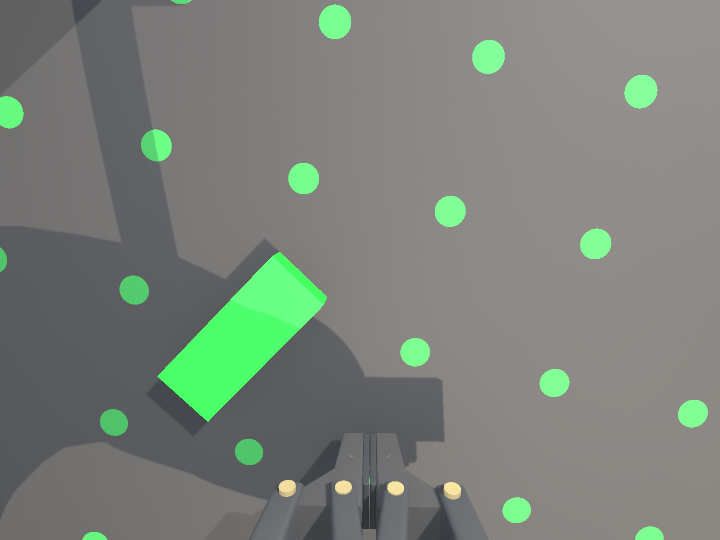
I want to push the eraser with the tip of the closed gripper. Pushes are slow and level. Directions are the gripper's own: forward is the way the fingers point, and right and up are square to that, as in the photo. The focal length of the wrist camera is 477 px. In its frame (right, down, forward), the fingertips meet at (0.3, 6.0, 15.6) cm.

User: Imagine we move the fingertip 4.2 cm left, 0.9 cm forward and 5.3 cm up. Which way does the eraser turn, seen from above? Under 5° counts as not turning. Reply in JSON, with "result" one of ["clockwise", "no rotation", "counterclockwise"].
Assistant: {"result": "counterclockwise"}

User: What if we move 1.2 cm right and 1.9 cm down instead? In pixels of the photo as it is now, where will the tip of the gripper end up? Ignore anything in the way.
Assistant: (404, 501)

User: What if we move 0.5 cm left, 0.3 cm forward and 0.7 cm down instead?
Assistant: (354, 465)
